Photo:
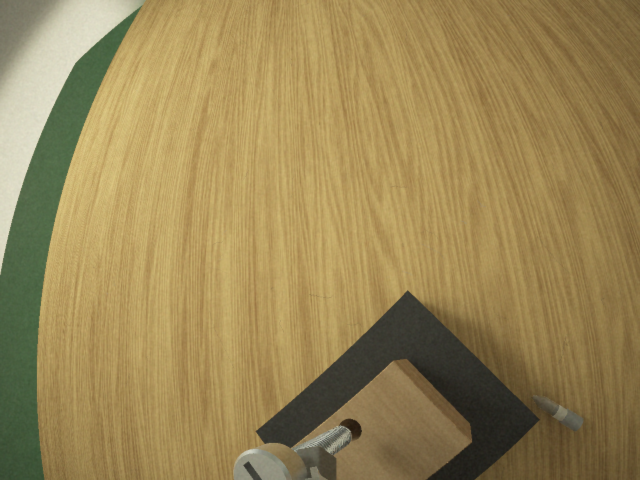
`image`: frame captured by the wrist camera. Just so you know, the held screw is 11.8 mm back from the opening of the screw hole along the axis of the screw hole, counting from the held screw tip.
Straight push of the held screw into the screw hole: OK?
Yes. It's lined up and straight, so slide it straight in.
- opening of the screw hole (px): (349, 430)
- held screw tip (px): (341, 436)
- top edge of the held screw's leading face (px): (341, 425)
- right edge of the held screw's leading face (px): (352, 436)
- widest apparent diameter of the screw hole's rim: 24 px
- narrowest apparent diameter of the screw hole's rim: 22 px
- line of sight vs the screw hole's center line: 22°
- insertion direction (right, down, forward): [0.36, 0.32, 0.88]
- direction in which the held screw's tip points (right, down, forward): [0.36, 0.32, 0.88]
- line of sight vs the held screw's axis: 23°
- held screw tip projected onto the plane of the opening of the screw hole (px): (349, 430)
